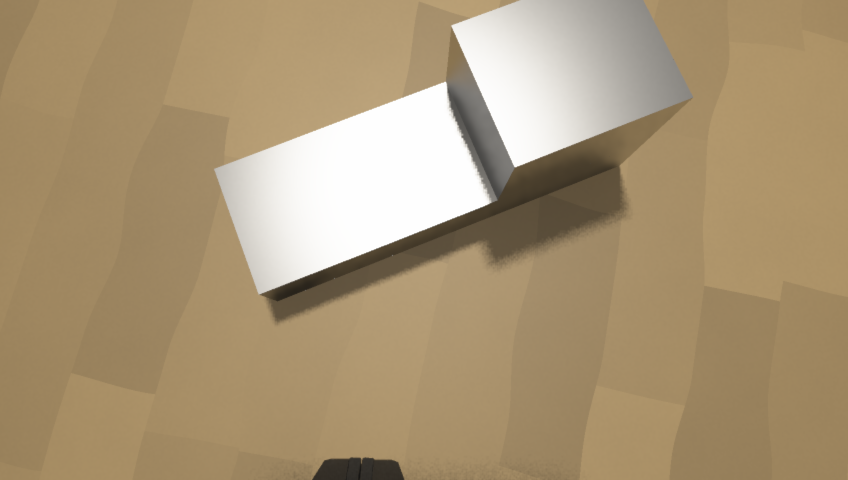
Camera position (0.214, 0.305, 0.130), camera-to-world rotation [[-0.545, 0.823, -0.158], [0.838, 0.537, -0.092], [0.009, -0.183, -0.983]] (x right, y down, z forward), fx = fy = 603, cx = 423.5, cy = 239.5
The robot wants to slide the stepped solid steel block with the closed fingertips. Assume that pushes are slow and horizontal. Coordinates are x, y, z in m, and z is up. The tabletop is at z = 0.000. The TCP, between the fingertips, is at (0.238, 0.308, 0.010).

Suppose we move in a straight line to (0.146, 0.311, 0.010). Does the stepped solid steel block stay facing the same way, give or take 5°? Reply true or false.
false

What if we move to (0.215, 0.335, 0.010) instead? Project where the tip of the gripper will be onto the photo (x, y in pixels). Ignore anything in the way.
(548, 447)
